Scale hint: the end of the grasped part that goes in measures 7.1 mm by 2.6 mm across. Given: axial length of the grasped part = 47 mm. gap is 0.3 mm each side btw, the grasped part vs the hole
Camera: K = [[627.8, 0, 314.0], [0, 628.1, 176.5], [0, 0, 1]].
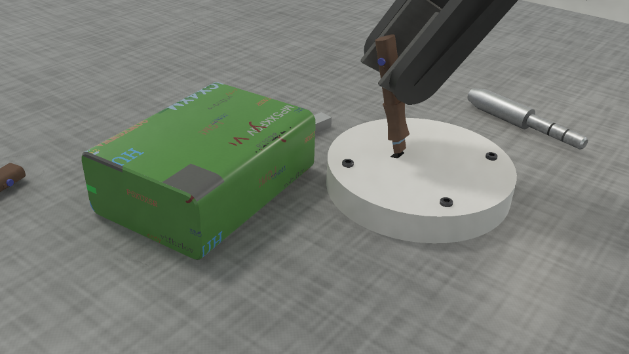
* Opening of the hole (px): [397, 154]
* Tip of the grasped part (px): [400, 150]
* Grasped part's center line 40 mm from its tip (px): [387, 55]
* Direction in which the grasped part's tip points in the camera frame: [0.18, 0.90, 0.39]
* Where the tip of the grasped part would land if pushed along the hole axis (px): [400, 153]

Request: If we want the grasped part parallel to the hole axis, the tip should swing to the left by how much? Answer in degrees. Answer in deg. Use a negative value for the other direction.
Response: 13.7

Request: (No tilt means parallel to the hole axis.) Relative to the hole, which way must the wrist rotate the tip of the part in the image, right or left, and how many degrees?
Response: Left, 13.7 degrees

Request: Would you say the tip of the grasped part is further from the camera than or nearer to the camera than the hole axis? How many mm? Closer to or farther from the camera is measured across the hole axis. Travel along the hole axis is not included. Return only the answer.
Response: Further, 1.0 mm

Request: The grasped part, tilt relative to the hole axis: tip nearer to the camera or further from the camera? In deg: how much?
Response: Nearer, 7.0°

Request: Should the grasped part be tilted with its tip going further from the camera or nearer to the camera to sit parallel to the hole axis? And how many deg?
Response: Further, 7.0°

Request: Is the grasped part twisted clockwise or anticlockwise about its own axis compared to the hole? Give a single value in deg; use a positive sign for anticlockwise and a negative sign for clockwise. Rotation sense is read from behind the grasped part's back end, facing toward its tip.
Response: 0.3
